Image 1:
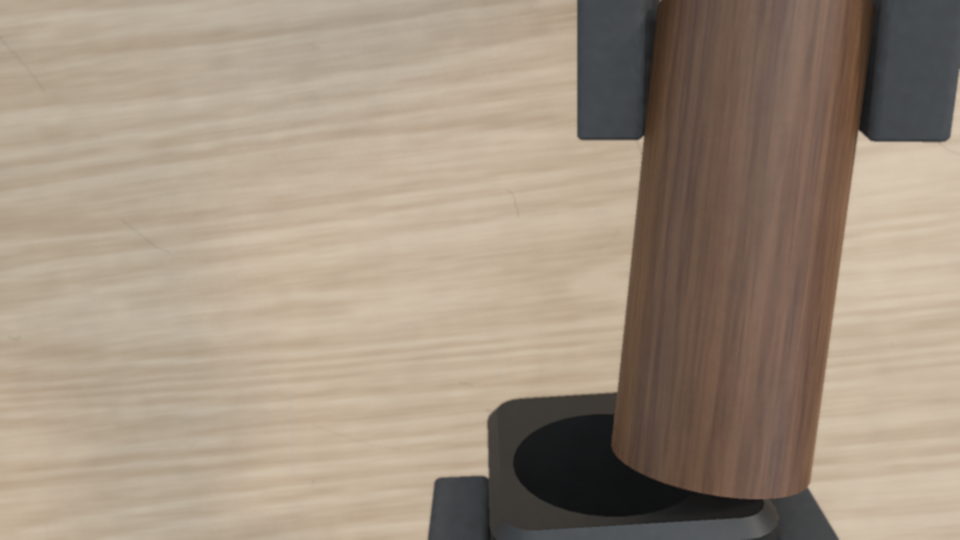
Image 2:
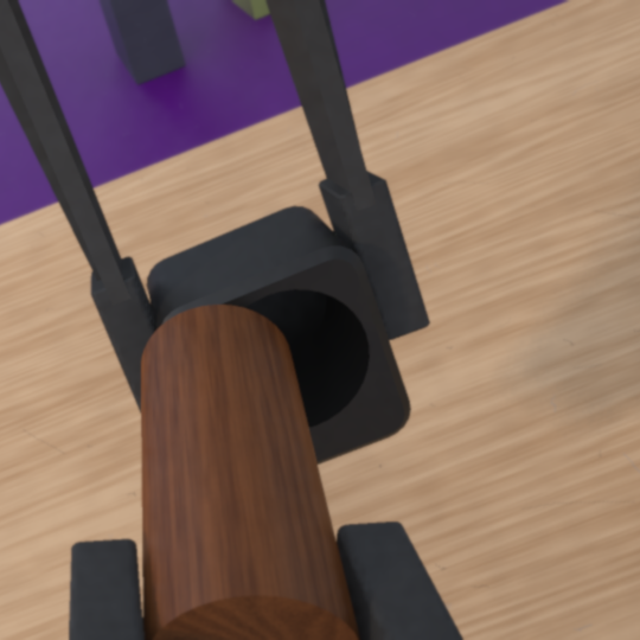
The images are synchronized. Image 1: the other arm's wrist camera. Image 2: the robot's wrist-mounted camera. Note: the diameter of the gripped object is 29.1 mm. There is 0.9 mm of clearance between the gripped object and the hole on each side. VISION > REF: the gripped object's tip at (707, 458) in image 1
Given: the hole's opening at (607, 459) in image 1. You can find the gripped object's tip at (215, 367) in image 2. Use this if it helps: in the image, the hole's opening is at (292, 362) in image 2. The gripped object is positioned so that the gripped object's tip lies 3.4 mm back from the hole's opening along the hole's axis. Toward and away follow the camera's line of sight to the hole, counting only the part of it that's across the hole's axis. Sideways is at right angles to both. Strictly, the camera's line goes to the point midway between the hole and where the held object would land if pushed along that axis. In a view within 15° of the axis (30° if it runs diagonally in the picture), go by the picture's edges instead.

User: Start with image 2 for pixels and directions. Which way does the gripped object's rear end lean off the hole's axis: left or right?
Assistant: Left

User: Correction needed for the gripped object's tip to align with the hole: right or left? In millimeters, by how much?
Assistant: 13.9 mm right

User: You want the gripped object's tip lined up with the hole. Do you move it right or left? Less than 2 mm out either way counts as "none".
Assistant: Right

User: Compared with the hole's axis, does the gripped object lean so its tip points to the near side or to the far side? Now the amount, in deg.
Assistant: 10° to the near side

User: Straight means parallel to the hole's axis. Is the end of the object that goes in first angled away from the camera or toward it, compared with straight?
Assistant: toward

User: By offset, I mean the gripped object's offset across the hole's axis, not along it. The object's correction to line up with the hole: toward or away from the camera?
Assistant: Away

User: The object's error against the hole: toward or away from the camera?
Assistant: Toward

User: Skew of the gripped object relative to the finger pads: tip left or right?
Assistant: Right

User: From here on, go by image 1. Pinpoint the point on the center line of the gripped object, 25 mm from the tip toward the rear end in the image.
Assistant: (727, 296)

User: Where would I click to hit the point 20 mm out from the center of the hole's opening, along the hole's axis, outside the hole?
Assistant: (605, 345)

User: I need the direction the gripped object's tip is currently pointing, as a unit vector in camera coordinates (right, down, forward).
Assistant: [-0.08, 0.99, 0.12]

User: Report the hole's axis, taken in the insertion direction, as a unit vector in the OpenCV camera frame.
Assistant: [0.07, 0.95, 0.29]

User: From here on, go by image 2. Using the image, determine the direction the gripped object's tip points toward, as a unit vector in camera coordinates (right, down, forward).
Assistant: [0.04, -0.55, 0.83]

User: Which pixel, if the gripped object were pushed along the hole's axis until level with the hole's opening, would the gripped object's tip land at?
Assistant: (212, 360)

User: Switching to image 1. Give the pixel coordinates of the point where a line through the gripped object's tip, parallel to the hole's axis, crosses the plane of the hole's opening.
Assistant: (707, 477)
